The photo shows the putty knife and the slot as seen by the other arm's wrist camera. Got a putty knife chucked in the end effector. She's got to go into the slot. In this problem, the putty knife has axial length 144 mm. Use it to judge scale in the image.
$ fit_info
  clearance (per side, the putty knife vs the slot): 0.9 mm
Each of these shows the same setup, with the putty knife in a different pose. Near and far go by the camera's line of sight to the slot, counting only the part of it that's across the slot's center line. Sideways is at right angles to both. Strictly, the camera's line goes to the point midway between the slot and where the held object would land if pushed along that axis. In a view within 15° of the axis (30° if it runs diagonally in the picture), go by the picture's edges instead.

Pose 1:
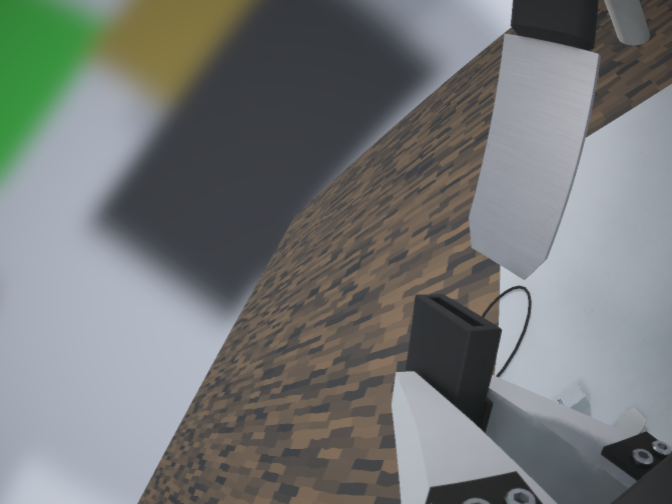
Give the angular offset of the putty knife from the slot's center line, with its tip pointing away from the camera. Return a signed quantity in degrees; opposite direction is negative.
15
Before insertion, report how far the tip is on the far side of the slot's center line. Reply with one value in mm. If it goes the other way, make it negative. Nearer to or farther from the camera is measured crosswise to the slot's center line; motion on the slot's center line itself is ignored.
-2.7
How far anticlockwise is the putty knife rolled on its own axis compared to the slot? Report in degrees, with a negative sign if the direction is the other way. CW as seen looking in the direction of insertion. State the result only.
25
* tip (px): (497, 262)
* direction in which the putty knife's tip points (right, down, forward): [-0.04, 0.82, 0.58]
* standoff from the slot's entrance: 16.0 mm

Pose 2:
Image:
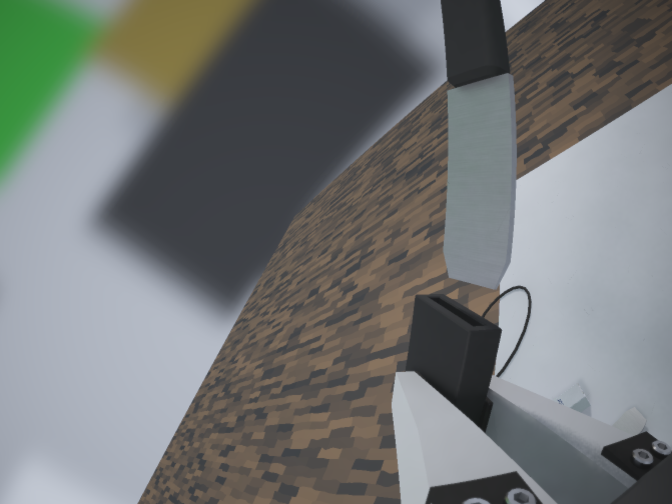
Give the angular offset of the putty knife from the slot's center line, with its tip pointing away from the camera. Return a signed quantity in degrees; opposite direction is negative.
-4
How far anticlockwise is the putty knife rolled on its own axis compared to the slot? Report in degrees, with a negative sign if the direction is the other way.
14
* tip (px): (471, 283)
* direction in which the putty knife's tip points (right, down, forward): [-0.04, 0.98, 0.22]
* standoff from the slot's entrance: 8.3 mm

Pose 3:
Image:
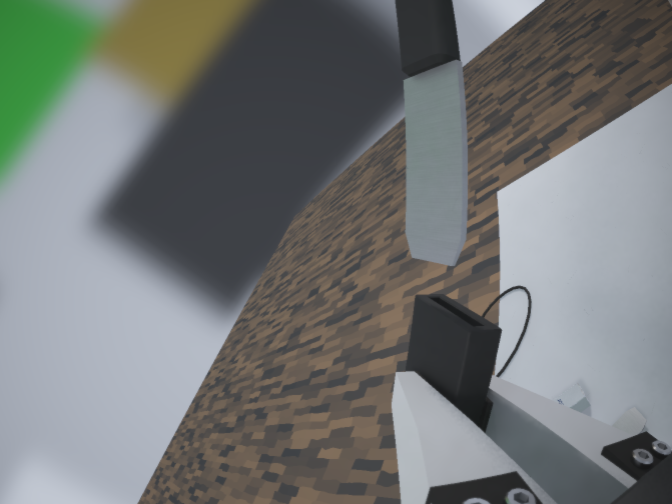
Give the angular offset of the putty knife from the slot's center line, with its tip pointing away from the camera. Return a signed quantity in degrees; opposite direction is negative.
-2
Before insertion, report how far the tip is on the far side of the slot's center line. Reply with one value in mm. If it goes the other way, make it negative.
6.3
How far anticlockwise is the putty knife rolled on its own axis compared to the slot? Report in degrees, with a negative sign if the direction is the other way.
14
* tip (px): (432, 261)
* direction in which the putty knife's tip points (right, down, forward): [0.00, 0.97, 0.23]
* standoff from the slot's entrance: 12.4 mm

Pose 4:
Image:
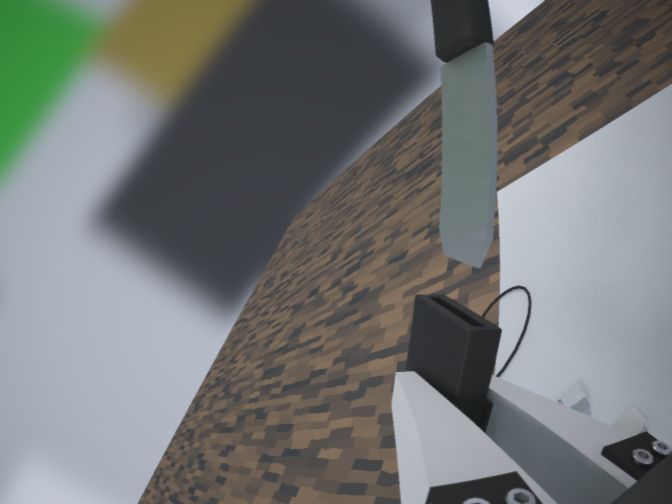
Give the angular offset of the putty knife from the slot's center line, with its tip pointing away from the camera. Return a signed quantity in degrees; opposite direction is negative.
0
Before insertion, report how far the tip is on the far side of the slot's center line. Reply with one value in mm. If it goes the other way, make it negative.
0.0
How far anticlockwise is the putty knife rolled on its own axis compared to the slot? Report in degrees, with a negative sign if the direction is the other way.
0
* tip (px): (460, 261)
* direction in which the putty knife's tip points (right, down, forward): [0.00, 0.96, 0.28]
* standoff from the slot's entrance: 14.5 mm

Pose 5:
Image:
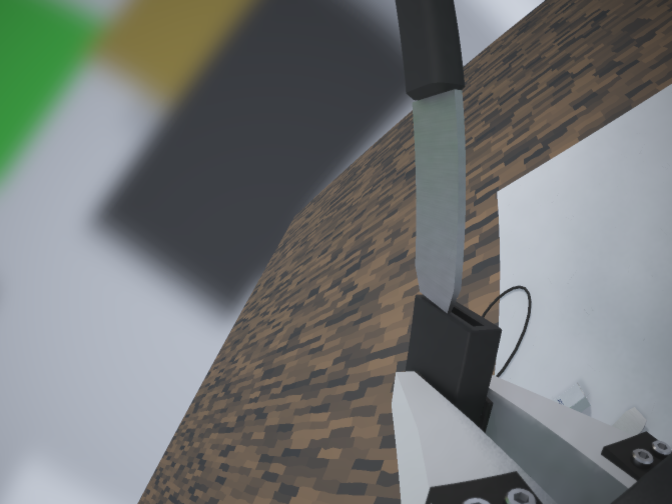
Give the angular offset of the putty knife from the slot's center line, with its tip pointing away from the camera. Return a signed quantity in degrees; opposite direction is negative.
6
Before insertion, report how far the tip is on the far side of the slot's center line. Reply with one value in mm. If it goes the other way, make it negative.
2.7
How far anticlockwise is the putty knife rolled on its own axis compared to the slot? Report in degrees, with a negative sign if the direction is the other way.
0
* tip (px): (434, 301)
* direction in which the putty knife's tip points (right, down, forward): [0.08, 0.93, 0.35]
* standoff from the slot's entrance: 0.8 mm

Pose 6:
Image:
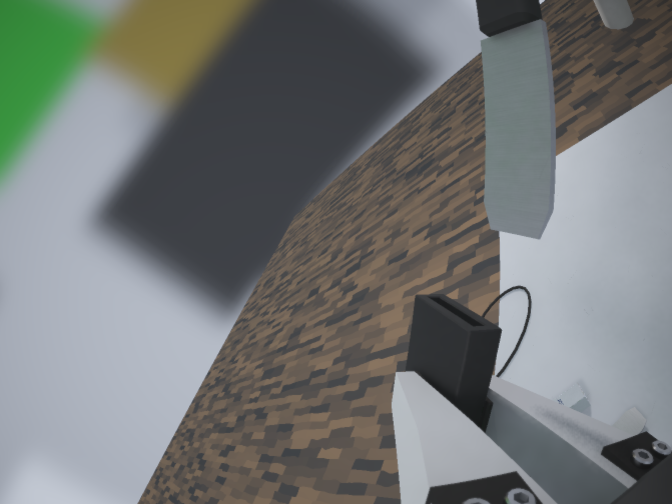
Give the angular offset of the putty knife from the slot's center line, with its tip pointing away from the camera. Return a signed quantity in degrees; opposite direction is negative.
0
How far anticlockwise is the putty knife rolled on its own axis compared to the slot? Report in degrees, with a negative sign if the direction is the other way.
8
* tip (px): (514, 234)
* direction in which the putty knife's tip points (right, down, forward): [0.00, 0.96, 0.28]
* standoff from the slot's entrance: 24.1 mm

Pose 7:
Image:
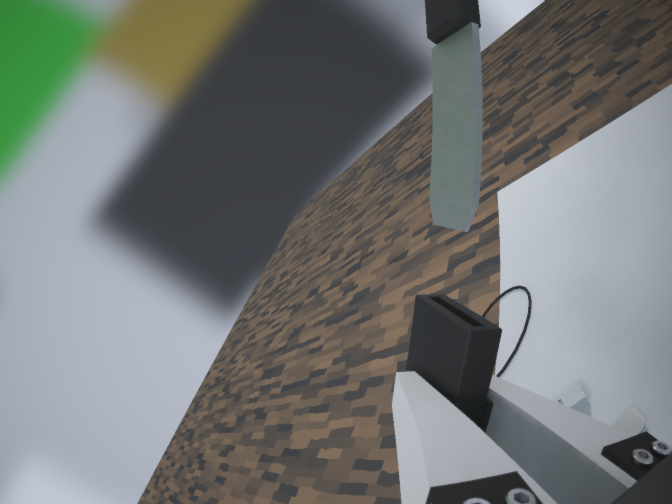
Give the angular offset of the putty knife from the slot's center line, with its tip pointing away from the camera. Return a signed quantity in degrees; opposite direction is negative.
-1
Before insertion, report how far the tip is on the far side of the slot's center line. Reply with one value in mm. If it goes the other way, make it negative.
4.7
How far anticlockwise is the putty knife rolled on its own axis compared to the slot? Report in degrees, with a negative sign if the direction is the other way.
0
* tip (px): (449, 228)
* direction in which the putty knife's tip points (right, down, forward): [-0.03, 0.96, 0.28]
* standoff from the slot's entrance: 23.3 mm
